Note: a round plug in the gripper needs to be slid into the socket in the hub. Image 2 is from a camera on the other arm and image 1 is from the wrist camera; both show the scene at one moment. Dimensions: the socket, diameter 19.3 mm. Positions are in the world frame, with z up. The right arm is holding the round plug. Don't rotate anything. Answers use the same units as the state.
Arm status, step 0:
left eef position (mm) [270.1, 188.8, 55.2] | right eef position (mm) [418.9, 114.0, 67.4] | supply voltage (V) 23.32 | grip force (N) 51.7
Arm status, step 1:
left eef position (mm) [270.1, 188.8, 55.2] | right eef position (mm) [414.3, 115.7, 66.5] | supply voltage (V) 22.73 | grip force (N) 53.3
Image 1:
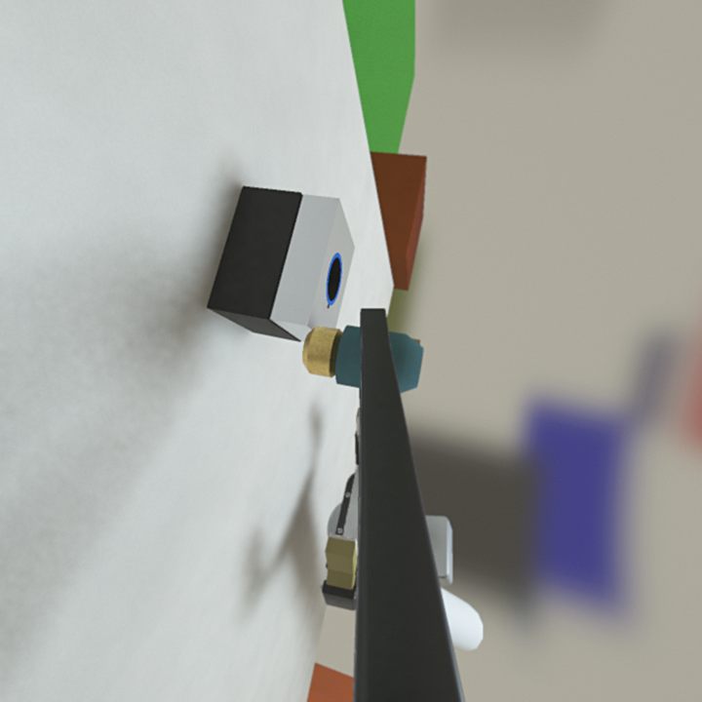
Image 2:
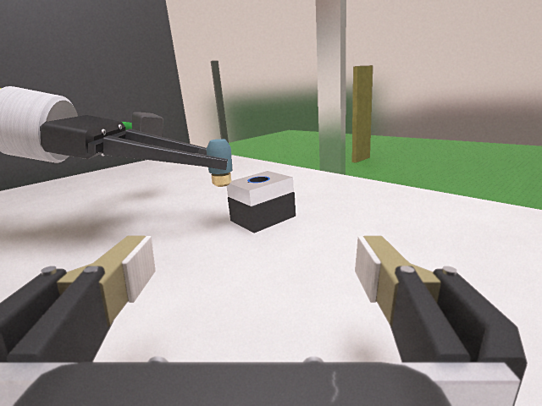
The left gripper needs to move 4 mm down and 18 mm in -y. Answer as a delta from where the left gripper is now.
[0.0, -18.0, -4.0]
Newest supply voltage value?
22.73 V
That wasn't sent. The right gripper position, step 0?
[418.9, 114.0, 67.4]
